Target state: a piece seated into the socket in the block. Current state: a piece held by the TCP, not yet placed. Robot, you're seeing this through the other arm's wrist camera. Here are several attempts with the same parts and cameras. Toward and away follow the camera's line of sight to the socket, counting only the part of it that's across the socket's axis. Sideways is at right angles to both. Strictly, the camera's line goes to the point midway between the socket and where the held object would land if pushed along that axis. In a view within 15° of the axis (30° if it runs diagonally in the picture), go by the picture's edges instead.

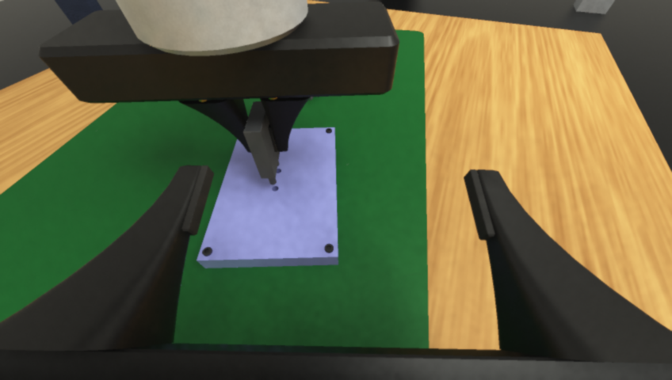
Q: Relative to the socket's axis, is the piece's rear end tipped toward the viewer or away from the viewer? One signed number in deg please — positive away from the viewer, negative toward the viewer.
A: 0

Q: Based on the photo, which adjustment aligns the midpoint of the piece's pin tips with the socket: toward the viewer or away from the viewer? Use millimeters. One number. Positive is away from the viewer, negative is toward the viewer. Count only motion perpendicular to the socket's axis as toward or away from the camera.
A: 0.0

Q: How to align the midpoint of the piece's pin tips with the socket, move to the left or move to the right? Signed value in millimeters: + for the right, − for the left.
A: 0.0

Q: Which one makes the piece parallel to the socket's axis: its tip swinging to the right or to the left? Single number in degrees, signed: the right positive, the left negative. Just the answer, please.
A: 0

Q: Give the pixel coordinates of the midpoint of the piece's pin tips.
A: (274, 173)

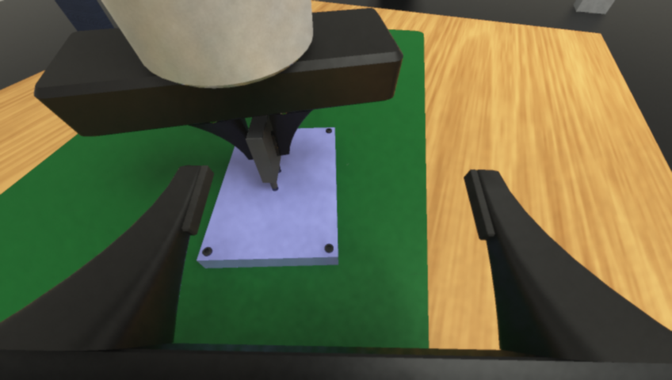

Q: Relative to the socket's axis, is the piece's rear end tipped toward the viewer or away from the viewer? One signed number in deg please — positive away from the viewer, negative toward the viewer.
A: 0

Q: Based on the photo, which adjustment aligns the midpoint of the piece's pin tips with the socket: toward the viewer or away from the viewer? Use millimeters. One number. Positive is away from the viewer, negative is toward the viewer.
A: 0.0

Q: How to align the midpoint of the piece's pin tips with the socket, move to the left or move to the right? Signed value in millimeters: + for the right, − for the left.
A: 0.0

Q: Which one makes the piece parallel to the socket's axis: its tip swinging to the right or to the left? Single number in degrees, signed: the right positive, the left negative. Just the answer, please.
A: 0

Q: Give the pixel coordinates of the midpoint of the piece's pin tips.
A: (276, 177)

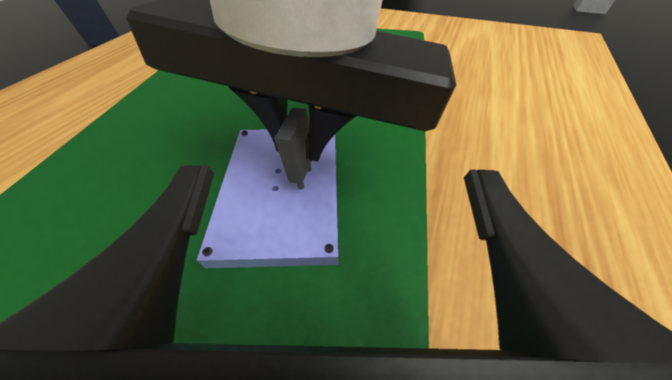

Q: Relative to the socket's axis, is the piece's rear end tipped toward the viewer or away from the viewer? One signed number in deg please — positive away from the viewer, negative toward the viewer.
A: +1

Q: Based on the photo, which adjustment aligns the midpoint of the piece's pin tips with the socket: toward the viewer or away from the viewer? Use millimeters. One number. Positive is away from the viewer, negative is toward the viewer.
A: +8.0

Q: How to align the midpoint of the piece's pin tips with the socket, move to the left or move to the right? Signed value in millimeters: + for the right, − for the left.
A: -21.2

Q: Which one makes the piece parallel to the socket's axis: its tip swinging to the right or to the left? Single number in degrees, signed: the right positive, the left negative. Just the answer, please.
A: -3

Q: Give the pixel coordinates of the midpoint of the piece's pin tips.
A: (305, 178)

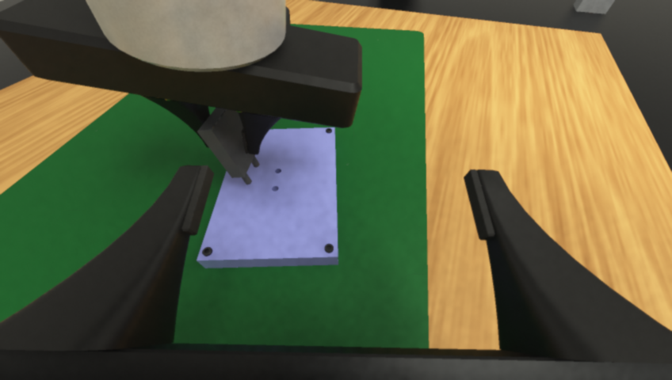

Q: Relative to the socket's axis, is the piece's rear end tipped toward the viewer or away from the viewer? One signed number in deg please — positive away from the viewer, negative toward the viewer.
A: +7

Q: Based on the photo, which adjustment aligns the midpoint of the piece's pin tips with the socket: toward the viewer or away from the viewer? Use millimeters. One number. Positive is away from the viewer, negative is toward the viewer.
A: -8.3

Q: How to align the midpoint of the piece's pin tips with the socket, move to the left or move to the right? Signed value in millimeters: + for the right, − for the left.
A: +15.2

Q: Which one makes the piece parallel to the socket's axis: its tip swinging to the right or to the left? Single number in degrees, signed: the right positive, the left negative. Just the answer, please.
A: -8

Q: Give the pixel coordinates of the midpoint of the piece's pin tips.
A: (253, 174)

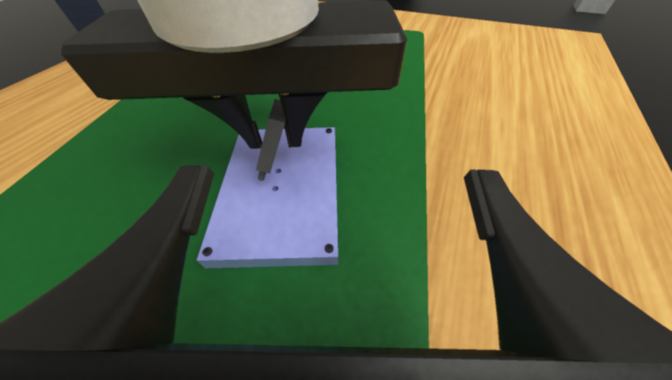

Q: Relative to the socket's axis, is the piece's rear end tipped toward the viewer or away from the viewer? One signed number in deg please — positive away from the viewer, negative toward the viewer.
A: +1

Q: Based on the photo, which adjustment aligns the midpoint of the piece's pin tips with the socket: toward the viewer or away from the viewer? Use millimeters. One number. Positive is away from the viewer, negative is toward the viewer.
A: -4.6

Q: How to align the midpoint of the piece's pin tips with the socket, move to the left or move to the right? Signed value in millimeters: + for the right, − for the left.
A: +8.1

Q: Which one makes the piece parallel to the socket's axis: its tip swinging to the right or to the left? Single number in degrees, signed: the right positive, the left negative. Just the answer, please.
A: +26

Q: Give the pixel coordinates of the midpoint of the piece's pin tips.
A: (262, 171)

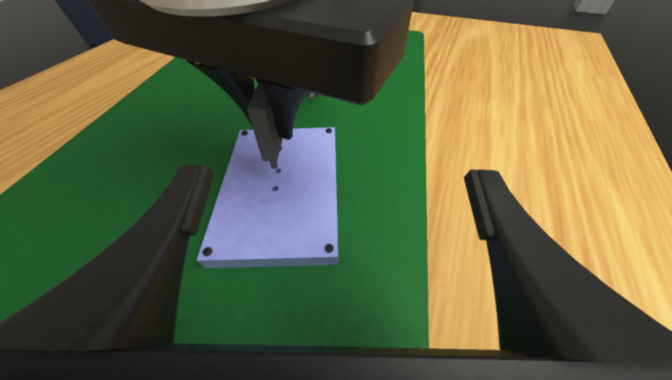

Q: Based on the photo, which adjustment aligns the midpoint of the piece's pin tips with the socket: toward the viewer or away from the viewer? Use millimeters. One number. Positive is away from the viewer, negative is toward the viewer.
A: -4.3

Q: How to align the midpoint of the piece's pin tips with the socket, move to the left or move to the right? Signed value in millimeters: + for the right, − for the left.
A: -4.7

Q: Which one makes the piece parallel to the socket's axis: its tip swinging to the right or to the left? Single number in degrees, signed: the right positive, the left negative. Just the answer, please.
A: +2

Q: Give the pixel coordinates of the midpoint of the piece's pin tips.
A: (276, 158)

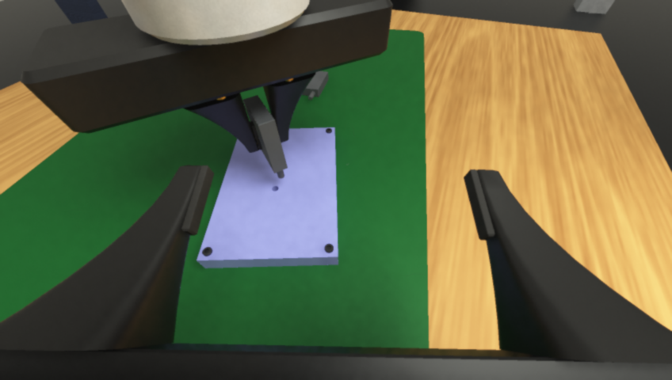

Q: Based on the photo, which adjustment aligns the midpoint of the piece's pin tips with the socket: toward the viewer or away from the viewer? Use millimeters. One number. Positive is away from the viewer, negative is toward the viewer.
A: -1.3

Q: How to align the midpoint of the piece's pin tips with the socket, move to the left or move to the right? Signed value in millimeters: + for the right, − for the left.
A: -2.5

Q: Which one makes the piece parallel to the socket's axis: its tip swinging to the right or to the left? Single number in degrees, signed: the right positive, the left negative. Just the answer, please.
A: -1

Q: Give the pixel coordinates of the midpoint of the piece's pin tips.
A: (277, 168)

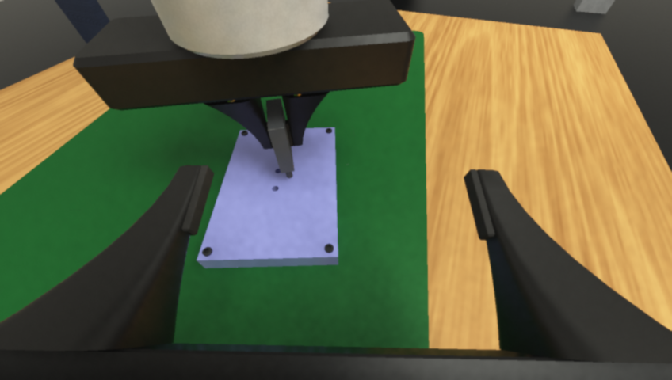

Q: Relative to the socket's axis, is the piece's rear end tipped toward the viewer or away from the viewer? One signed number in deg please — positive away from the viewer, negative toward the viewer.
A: -2

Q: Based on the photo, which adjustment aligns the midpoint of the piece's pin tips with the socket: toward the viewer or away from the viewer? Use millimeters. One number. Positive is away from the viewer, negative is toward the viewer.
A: -6.1

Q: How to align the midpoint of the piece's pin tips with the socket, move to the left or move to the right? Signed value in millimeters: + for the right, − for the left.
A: -11.4

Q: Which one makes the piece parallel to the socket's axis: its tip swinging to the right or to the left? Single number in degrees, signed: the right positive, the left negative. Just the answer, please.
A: -1

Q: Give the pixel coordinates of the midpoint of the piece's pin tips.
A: (288, 167)
